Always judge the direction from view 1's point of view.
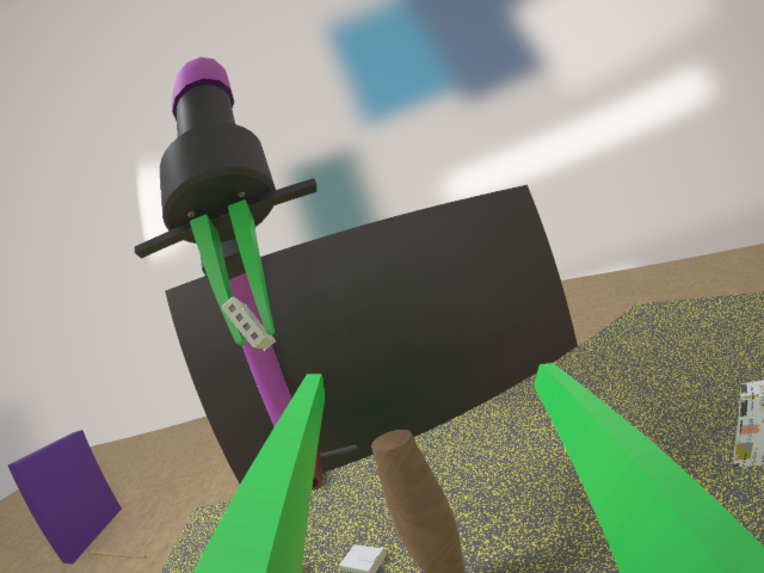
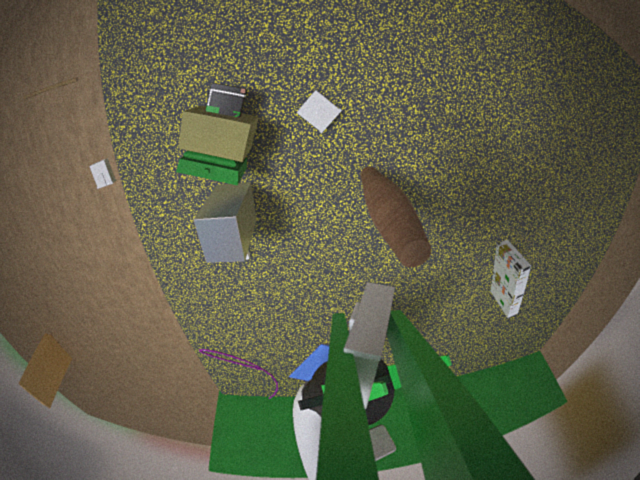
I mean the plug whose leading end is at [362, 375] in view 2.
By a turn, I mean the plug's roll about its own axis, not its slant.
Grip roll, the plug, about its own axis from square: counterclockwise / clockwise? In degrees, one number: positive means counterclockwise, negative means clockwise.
20
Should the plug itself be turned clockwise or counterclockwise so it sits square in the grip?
Clockwise
